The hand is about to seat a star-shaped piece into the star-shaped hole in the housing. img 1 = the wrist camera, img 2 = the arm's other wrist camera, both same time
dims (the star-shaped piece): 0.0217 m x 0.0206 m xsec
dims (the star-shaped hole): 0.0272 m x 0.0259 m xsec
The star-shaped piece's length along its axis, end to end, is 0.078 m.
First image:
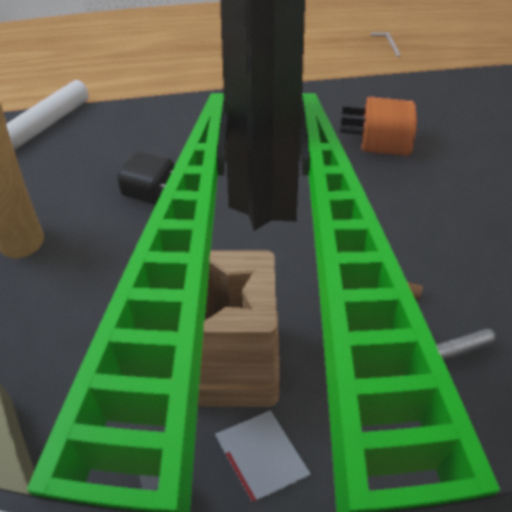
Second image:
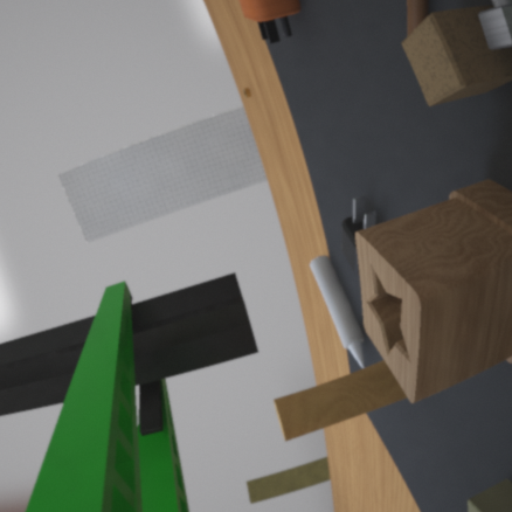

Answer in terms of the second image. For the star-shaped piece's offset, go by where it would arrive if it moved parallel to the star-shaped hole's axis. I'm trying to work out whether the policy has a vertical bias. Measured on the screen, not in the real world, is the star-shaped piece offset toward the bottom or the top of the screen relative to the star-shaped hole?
Top
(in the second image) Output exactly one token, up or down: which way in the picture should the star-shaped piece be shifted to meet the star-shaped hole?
down
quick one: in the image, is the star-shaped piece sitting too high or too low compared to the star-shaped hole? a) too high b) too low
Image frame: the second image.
a
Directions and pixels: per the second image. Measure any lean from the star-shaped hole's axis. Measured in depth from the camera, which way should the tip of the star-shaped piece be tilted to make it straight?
Away from the camera
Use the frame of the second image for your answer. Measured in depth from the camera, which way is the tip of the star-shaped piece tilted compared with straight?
Toward the camera
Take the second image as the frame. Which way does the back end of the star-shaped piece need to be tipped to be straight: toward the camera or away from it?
The back end needs to be tipped toward the camera.
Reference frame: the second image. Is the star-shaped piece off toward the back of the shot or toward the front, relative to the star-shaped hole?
Toward the front
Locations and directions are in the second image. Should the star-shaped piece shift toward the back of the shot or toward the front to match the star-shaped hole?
Toward the back
